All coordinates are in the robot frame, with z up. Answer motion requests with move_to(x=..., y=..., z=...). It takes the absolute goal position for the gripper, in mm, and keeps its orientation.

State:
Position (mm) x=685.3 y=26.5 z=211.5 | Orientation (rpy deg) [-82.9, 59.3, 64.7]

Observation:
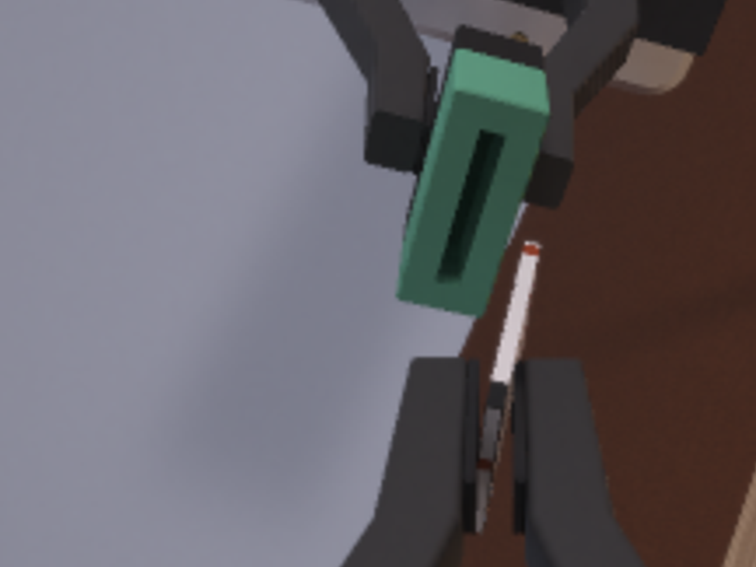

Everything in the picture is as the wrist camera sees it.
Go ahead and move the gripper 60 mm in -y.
move_to(x=685.3, y=-33.5, z=211.5)
